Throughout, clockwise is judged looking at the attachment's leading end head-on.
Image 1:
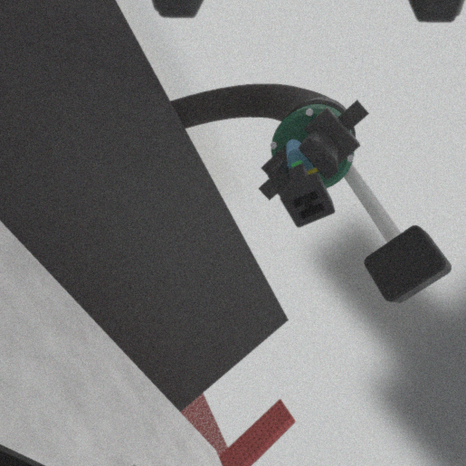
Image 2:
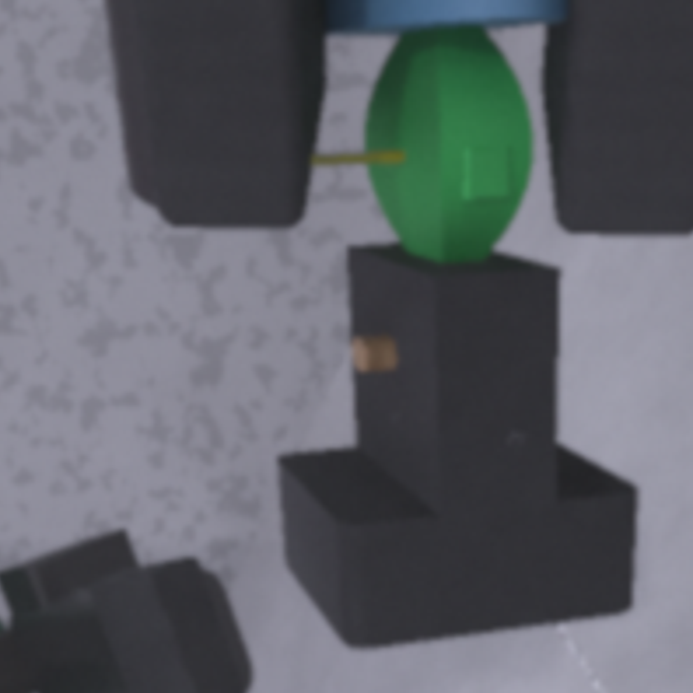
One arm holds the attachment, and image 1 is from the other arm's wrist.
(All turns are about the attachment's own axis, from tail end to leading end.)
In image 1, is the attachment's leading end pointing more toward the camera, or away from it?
toward
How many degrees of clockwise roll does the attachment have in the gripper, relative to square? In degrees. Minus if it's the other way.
18
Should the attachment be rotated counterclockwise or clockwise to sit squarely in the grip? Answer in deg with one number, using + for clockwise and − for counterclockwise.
-18
